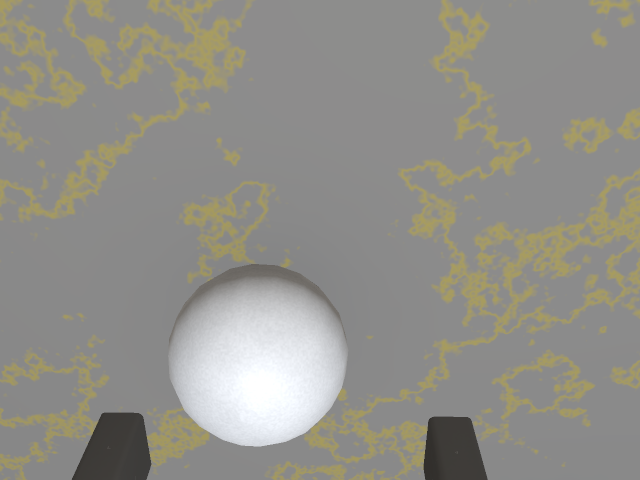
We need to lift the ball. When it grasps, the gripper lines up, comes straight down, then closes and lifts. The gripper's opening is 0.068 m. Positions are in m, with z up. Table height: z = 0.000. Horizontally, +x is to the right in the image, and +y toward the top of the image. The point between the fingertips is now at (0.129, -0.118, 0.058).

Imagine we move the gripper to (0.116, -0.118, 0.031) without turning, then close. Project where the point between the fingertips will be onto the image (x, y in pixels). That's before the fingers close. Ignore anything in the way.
(249, 366)

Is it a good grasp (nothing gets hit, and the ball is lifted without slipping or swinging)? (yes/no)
yes

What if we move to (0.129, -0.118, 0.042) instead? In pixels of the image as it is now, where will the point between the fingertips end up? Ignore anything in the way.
(292, 396)

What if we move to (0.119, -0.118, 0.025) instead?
(262, 355)

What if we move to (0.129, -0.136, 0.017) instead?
(296, 384)

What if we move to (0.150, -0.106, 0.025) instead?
(368, 321)

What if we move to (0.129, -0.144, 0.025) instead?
(295, 421)
